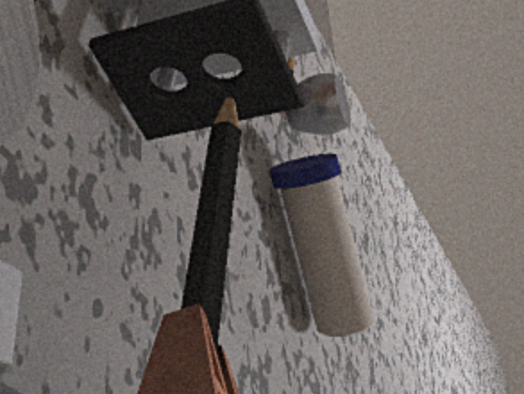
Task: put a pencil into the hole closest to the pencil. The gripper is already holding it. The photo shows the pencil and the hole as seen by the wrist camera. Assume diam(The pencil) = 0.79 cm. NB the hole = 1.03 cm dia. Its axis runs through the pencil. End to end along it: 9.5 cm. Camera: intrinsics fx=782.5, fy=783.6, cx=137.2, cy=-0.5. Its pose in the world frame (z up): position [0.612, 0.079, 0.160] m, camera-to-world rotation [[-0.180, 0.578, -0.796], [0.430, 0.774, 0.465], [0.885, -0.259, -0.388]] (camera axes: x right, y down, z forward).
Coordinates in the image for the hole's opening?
(221, 71)
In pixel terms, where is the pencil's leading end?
(231, 91)
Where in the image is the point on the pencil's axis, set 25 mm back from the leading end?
(221, 158)
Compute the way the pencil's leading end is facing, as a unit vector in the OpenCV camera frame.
[0.18, -0.49, 0.85]
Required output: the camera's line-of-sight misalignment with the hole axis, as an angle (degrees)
41
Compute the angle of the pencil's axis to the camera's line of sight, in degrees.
36
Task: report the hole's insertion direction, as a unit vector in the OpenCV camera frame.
[0.18, -0.58, 0.80]
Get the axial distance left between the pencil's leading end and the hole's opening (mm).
5
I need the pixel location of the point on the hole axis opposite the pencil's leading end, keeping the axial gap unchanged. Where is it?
(219, 83)
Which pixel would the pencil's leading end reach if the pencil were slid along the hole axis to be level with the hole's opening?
(232, 78)
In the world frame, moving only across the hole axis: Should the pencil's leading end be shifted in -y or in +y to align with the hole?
-y
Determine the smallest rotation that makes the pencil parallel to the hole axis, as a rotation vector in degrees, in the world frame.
[0, 2, 6]
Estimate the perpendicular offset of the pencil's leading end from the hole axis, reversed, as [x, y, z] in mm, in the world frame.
[0.0, -3.1, -1.8]
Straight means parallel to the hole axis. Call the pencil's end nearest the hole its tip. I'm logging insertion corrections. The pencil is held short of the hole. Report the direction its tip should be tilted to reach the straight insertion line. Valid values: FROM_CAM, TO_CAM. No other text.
TO_CAM
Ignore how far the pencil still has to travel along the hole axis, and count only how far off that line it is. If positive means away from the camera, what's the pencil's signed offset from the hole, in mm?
+2 mm
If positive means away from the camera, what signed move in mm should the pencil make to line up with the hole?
-2 mm
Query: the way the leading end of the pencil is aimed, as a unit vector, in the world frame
[-0.99, 0.10, -0.04]
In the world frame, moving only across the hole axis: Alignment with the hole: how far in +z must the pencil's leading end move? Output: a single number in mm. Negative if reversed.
-2
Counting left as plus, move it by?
3 mm
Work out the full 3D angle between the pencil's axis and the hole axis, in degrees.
6
